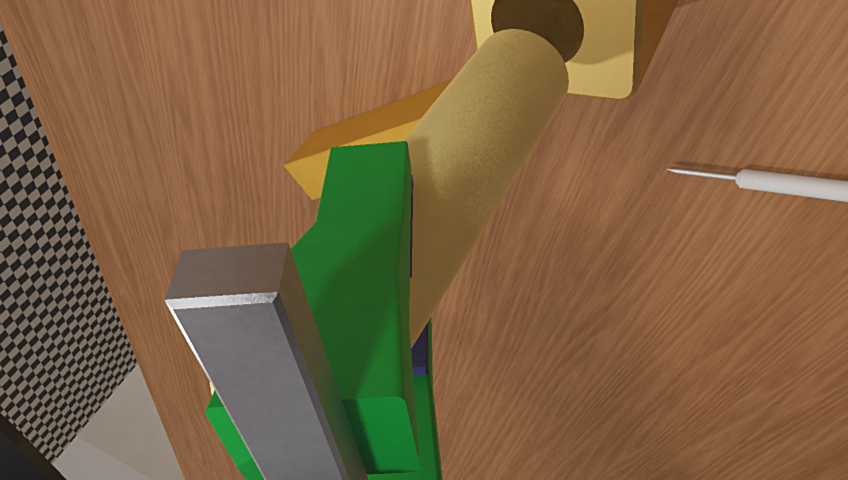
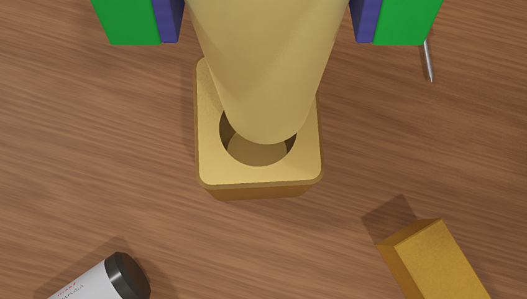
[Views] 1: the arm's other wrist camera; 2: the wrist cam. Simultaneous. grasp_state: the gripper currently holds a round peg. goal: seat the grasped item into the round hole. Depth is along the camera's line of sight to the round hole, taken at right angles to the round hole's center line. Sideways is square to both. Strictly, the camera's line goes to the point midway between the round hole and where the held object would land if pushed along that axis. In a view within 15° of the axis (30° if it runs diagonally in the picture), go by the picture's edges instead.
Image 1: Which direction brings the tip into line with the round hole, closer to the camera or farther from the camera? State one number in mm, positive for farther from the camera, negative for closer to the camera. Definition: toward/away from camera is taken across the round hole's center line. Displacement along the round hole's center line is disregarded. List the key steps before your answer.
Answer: Image 1: tip at [523, 70], round hole at [536, 25]
Image 2: tip at [266, 104], round hole at [258, 127]
Let g be the gap along the axis, d the offset away from image 1's camera, and s the offset to the right in image 1
s ≈ 3.8 mm
In image 1 it looks 10.9 mm out along the axis: 0.58 g + 0.82 d - 0.01 s = 10.9
In image 2 it looks 2.3 mm across the axis (right is positive): 0.89 d + 0.46 s = 2.3
Solving: g = 18.0 mm, d = 0.6 mm
Answer: -0.6
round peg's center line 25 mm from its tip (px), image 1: [485, 124]
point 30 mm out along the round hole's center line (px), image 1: [495, 86]
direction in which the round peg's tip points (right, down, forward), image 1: [0.45, -0.66, 0.61]
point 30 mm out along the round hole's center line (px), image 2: [259, 101]
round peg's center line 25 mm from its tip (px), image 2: [266, 76]
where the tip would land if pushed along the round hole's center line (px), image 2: [265, 119]
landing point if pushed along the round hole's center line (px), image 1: [546, 35]
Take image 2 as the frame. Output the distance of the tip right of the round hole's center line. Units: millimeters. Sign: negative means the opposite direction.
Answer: 2.4
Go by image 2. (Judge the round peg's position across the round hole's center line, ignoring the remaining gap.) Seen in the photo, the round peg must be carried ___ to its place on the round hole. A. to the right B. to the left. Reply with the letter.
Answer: B
